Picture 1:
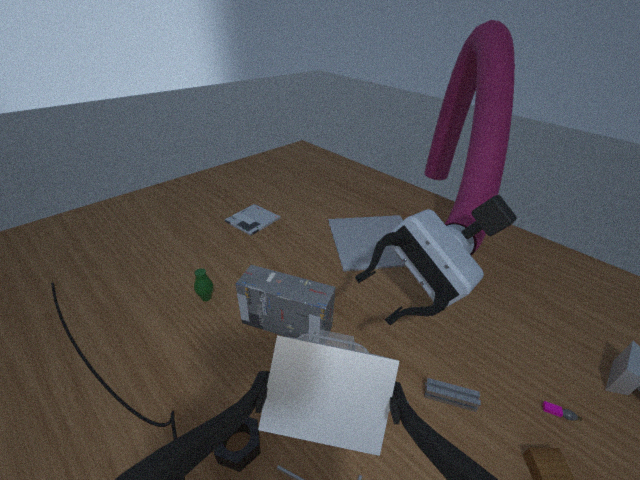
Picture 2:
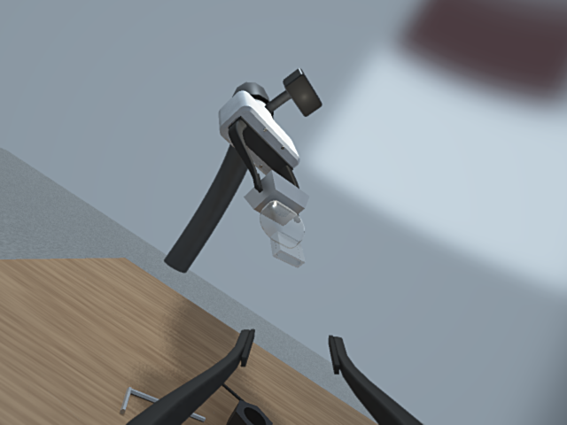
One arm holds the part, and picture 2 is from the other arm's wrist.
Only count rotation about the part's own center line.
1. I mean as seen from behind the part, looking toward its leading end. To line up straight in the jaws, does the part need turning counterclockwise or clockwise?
Counterclockwise
